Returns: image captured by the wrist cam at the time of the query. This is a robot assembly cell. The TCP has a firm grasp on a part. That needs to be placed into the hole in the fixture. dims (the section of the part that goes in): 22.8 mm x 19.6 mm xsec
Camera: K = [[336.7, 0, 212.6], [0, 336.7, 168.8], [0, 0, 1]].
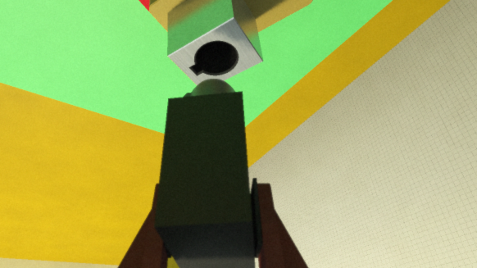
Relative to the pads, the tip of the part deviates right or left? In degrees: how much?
0°
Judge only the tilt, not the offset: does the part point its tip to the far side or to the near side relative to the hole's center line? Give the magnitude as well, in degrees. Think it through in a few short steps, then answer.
If it were straight, the part would be seen about 48° from end-on
It's seen about 42° from end-on
Its tail end leans 48 - 42 = 6° to the near side, so its tip points to the far side
Answer: 6° to the far side
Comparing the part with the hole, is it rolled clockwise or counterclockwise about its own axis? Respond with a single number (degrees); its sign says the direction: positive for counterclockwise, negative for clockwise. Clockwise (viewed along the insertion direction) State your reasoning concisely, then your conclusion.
Across its tip, its midline runs from x=191, y=96 to x=236, y=91
Matched to the hole, that would run from x=194, y=103 to x=233, y=84
So it's rolled about 25° clockwise
Answer: -25
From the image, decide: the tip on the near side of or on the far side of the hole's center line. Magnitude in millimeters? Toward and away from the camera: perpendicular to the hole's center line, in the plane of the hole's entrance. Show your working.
Tip at x=213, y=94, hole at x=216, y=59
Gap along the axis ≈ 28.6 mm
Pushed straight in, it lands at x=209, y=47
Its miss has a component of 12.4 px to the near side
Scale that way ≈ 1.68 px/mm
Offset = 12.4 / 1.68 = 7.4 mm
Answer: 7.4 mm to the near side
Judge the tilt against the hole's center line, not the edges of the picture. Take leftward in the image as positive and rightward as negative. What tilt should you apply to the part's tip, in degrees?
3°
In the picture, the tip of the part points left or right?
right
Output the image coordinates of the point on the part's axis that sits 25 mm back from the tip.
x=213, y=139
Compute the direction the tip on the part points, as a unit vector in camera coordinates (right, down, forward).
[0.00, -0.82, 0.58]
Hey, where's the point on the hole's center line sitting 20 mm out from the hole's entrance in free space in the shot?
x=219, y=90
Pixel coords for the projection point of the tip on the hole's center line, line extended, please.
x=220, y=105
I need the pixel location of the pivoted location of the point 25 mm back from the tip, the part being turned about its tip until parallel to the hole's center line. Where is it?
x=217, y=143
